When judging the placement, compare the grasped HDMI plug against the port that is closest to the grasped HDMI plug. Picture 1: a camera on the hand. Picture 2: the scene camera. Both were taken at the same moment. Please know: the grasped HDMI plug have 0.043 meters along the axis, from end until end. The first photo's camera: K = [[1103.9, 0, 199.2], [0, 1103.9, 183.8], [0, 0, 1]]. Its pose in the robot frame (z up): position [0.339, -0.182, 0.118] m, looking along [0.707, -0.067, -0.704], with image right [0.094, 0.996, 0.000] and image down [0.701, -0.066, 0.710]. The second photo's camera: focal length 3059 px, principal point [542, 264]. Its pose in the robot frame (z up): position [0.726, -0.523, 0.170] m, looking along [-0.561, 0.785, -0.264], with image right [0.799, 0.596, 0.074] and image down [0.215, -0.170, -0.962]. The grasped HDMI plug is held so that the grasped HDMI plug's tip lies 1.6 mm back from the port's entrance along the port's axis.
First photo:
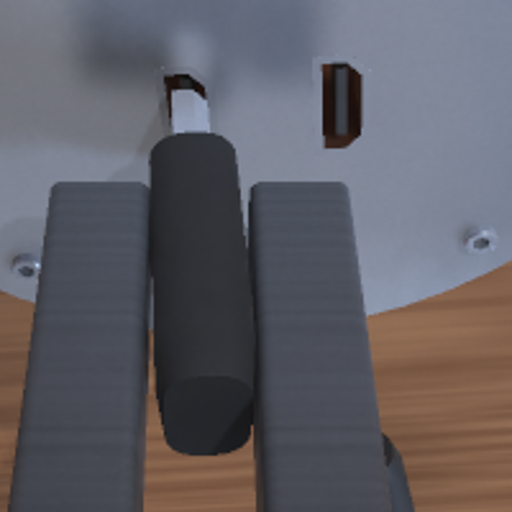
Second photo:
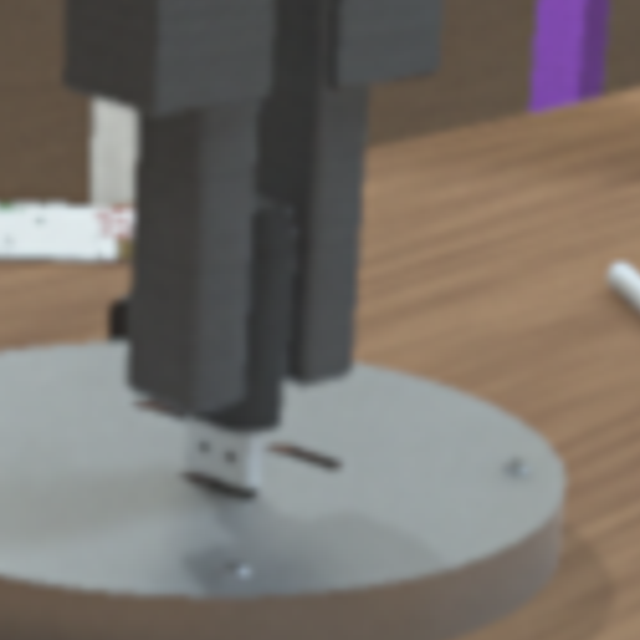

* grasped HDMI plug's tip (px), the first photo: [189, 131]
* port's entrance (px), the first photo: [189, 117]
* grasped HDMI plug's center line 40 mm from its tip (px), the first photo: [206, 389]
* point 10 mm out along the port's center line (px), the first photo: [188, 172]
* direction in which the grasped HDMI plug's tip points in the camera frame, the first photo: [-0.05, -0.69, 0.72]
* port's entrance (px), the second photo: [221, 484]
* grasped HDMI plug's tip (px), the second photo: [226, 476]
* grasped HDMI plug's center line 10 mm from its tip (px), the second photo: [231, 413]
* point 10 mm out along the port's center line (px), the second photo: [224, 422]
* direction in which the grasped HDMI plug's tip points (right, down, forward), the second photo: [-0.09, 0.97, 0.22]
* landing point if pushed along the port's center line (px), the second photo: [226, 486]
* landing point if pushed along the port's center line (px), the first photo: [189, 122]
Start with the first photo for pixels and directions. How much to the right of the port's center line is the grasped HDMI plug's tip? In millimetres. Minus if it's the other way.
0.1
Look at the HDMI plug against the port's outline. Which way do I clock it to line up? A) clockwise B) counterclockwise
B
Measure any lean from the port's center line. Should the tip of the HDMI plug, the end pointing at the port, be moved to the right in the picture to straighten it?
Yes
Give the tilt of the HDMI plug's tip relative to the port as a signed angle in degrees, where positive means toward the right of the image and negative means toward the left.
-3°
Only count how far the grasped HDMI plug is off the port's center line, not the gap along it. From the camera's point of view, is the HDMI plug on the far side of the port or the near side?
The far side
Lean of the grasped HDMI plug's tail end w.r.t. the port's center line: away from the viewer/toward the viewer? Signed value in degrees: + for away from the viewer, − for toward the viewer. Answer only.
-1
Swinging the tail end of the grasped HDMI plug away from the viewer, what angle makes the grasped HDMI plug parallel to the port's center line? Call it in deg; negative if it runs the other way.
1
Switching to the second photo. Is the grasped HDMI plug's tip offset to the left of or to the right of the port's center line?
right
